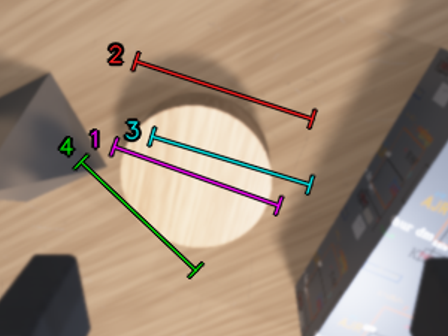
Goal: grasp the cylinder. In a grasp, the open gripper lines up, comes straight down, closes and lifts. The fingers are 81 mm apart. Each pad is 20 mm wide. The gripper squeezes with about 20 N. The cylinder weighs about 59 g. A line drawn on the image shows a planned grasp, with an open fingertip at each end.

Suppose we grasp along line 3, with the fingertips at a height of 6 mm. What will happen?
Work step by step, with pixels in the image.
Open fingertips: (152, 136) and (310, 184)
Way in: a finger hits the cylinder at (137, 171).
Answer: A finger hits the cylinder on the way in.
